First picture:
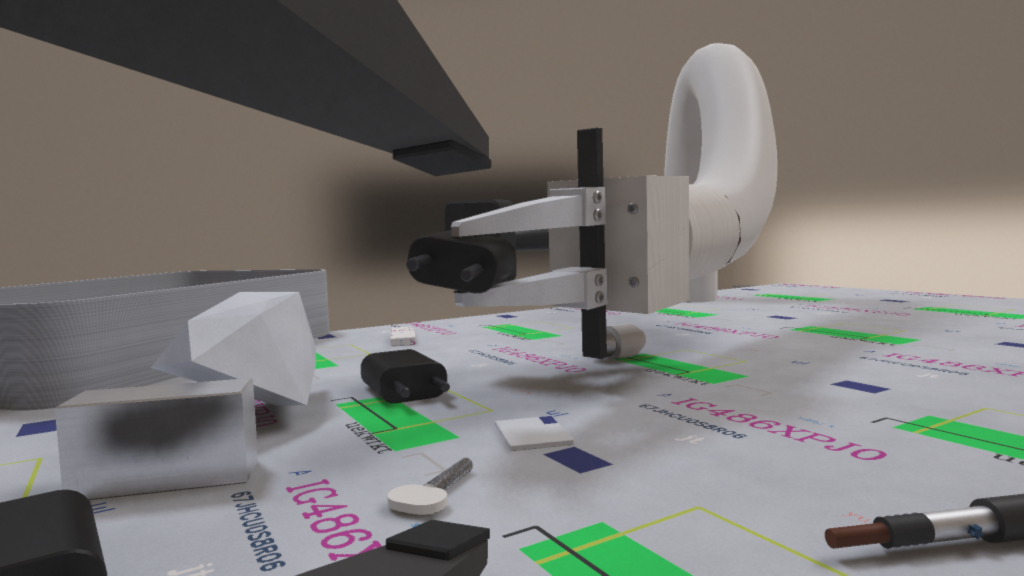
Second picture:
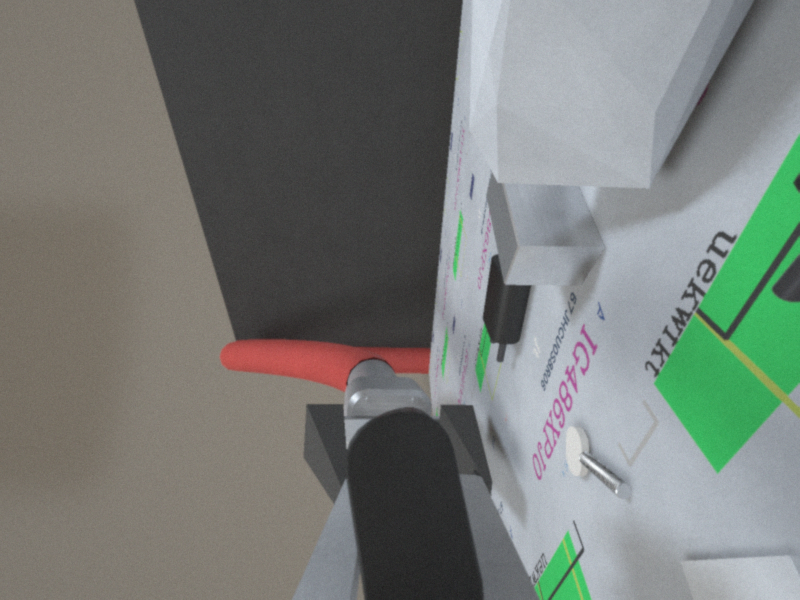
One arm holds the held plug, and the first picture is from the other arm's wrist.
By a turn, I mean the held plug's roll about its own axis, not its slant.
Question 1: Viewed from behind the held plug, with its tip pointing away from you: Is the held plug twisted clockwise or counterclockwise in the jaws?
Counterclockwise

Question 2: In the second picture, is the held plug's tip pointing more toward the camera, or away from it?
Away

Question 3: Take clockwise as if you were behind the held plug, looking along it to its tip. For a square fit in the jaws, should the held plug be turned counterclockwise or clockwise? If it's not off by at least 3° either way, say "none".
Clockwise

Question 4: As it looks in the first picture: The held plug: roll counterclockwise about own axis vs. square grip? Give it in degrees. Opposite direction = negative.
-11.6

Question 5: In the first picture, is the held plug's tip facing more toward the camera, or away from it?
Toward
